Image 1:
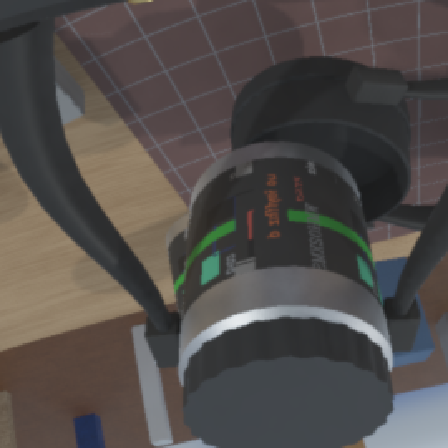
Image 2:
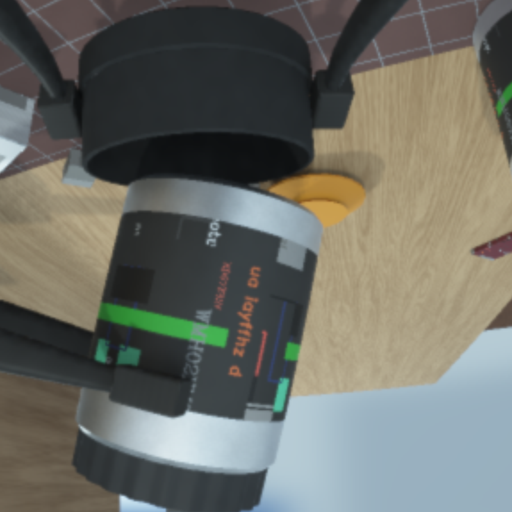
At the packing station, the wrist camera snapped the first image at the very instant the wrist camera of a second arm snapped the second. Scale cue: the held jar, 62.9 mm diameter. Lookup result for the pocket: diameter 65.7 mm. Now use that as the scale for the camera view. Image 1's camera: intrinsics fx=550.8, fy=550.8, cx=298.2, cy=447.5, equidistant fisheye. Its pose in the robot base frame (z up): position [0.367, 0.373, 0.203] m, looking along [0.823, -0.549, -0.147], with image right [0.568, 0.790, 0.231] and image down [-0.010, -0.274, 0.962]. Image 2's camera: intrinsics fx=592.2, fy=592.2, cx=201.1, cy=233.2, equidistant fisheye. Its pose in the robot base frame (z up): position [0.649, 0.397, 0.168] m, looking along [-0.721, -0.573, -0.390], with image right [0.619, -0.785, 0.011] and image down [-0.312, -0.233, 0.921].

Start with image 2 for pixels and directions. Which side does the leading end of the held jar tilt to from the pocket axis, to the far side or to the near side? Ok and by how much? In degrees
Far side, 2°

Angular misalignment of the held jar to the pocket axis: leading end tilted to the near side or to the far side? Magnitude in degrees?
Far side, 2°

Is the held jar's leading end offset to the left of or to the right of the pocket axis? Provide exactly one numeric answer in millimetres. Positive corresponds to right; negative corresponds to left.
8

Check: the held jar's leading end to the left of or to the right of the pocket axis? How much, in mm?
Right, 8 mm

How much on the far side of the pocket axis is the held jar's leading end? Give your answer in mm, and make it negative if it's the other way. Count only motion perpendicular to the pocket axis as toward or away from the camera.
15

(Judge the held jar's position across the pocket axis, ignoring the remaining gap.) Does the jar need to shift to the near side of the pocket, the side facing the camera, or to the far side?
near

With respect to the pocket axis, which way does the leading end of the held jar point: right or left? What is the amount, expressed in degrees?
Right, 14°

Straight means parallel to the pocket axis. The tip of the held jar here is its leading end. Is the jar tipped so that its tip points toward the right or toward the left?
Its tip points toward the right.
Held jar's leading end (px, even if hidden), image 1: [274, 206]
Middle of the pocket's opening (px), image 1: [320, 182]
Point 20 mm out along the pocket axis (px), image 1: [319, 224]
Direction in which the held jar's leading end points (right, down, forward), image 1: [-0.07, -0.91, 0.42]
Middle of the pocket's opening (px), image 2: [198, 165]
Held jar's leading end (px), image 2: [226, 204]
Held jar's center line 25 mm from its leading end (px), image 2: [209, 281]
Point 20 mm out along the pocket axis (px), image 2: [201, 232]
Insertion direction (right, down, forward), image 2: [-0.04, -0.99, 0.14]
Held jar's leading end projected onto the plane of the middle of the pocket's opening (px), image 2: [225, 176]
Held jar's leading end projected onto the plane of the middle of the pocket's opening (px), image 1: [276, 188]
